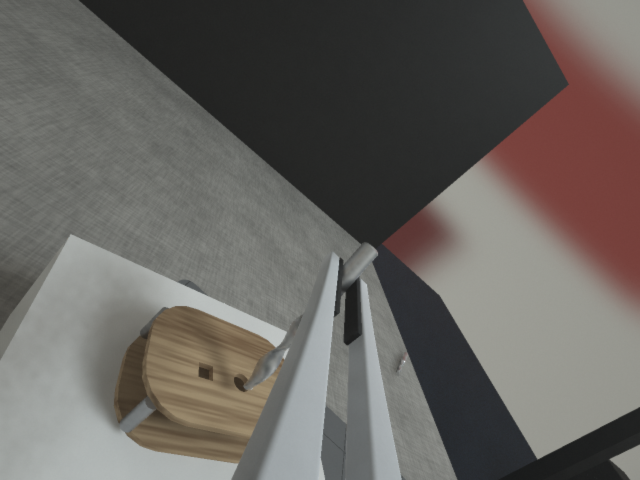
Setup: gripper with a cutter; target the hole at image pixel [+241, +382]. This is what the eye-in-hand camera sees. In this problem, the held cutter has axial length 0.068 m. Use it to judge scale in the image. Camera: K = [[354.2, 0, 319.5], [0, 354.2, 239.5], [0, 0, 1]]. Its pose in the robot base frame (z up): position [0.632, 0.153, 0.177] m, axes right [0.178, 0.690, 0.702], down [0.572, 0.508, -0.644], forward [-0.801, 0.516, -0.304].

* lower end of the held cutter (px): (248, 386)
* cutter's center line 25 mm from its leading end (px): (294, 334)
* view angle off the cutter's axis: 69.4°
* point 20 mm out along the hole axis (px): (276, 354)
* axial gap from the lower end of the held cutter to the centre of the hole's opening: 6.7 mm
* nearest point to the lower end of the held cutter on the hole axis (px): (253, 373)
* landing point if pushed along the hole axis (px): (236, 396)
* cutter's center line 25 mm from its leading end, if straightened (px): (294, 348)
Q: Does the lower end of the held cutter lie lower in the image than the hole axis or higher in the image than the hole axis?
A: lower
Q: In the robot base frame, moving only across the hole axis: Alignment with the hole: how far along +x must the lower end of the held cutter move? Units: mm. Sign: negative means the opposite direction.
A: -6.4
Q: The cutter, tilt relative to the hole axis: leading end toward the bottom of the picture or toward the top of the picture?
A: down
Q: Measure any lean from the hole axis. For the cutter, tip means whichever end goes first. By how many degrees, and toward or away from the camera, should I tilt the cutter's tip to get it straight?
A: 19.6 degrees, away from the camera.
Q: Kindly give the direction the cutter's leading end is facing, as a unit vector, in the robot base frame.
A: [0.35, -0.11, -0.93]
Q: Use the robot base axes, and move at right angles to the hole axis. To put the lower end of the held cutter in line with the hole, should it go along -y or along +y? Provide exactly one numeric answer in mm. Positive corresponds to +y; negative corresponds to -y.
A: 2.4
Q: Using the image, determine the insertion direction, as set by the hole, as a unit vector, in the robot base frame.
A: [0.00, 0.00, -1.00]
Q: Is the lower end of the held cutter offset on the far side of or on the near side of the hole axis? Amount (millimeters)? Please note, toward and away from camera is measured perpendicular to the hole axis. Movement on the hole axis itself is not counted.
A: 6.3 mm to the near side
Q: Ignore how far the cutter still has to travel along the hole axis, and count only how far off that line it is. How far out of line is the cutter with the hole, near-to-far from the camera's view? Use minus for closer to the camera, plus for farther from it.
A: -6.3 mm
